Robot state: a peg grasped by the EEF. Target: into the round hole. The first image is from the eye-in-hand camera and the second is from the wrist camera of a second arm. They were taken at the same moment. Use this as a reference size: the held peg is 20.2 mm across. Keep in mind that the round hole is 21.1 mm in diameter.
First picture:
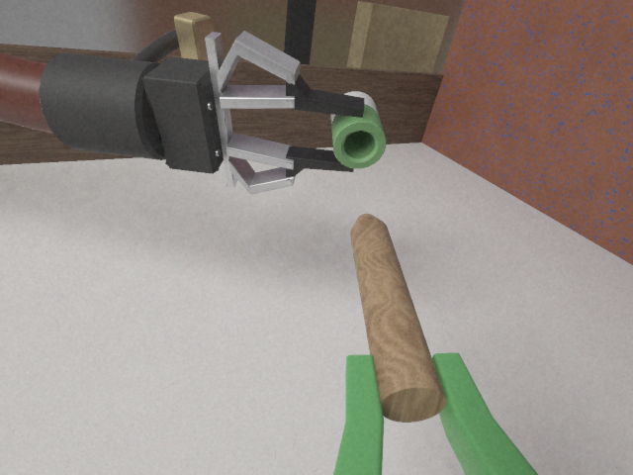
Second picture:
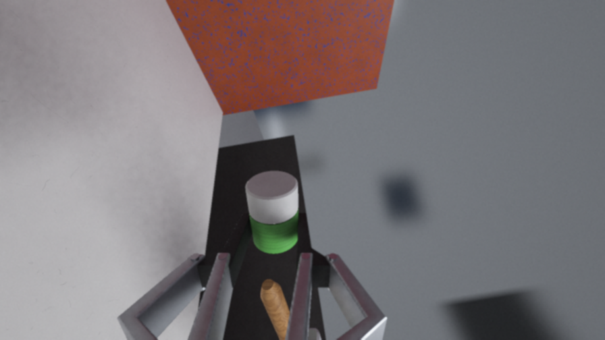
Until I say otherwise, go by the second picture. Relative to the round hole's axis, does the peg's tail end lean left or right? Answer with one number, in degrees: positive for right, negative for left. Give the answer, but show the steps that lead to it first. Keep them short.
Tip at (267, 284)
50 mm back along its center line: (279, 313)
If it were straight, that would be at (271, 314)
The difference has a component of 8.3 px right
At about 0.98 px/mm, that's 8.3 / 0.98 = 8.5 mm
Its tail end leans asin(8.5 / 50) = 10° that way, so its tip points left
So: 10

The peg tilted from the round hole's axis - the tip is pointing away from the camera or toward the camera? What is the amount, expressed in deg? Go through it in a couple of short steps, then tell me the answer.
Tip at (267, 284)
50 mm back along its center line: (279, 313)
If it were straight, that would be at (271, 314)
The difference has a component of 1.9 px toward the camera
At about 1.01 px/mm, that's 1.9 / 1.01 = 1.9 mm
Its tail end leans asin(1.9 / 50) = 2° that way, so its tip points away from the camera
So: away, 2°
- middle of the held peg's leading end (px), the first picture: (366, 221)
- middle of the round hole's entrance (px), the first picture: (359, 146)
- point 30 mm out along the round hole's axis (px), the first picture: (364, 172)
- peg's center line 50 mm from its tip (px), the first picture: (381, 282)
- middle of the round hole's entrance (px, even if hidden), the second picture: (276, 235)
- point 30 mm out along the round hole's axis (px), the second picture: (278, 260)
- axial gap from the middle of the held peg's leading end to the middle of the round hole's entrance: 62.0 mm
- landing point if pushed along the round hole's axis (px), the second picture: (261, 236)
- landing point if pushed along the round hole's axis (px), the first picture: (356, 161)

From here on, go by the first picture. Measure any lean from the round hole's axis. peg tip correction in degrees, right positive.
3

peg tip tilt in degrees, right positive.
-3

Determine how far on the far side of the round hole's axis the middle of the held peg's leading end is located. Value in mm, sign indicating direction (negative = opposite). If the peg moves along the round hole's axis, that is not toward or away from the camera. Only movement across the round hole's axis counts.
10.7

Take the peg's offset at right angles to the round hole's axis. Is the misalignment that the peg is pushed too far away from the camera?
Yes
